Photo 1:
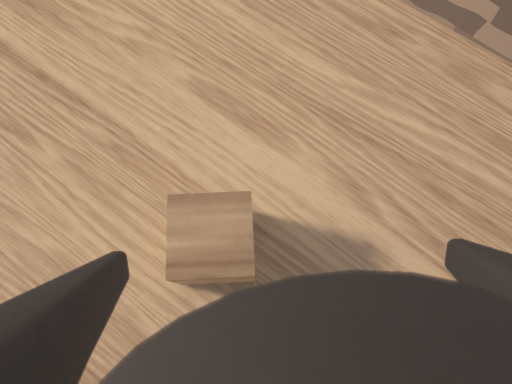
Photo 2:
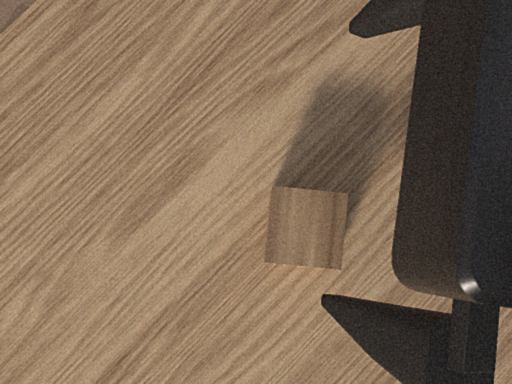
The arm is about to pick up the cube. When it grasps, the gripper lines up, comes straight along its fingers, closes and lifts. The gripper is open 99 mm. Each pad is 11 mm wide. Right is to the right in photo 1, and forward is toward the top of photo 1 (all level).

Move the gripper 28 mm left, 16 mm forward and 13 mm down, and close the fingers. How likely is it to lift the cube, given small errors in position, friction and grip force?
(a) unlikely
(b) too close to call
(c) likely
c

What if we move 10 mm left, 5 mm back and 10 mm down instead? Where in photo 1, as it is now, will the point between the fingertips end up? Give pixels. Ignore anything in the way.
(256, 278)

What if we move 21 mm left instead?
(220, 258)

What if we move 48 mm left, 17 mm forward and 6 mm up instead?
(133, 200)

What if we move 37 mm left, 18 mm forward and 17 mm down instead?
(182, 216)
